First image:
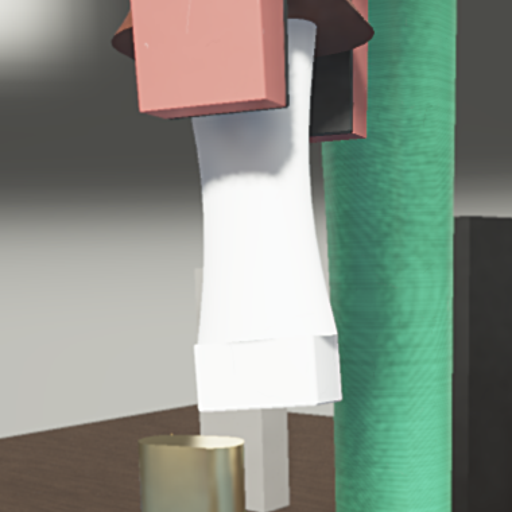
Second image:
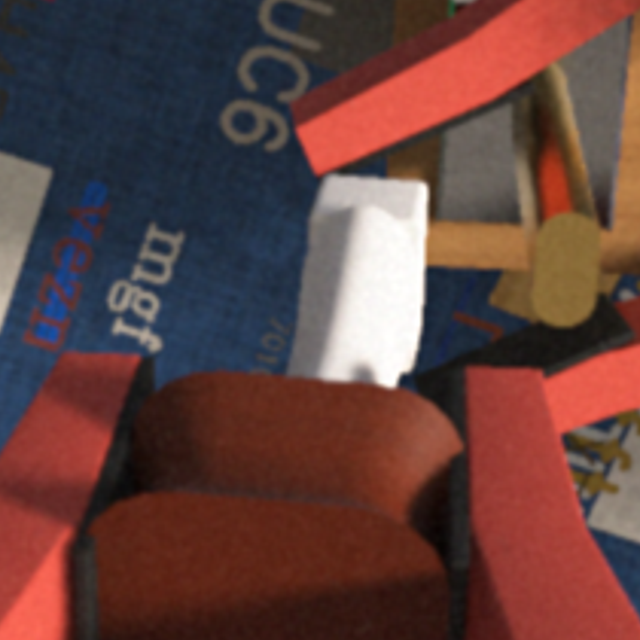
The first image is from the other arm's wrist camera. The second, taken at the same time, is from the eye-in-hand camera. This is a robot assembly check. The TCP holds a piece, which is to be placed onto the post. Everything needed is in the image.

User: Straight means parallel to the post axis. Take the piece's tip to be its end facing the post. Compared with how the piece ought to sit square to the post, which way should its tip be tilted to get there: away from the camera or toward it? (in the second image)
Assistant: Away from the camera
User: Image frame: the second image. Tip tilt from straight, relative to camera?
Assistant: 4° toward the camera.
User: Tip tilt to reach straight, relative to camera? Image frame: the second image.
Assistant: 4° away from the camera.
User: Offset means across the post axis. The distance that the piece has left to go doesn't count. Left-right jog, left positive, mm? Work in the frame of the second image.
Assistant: -22.2 mm
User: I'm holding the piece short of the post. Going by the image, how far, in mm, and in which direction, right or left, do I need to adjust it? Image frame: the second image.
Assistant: 22.2 mm, right
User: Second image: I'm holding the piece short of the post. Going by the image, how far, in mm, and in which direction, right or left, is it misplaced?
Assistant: 22.2 mm, left
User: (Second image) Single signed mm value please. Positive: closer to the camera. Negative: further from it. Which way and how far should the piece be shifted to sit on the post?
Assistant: -4.1
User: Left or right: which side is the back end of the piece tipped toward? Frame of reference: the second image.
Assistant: Left
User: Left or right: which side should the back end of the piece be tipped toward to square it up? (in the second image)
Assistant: Right
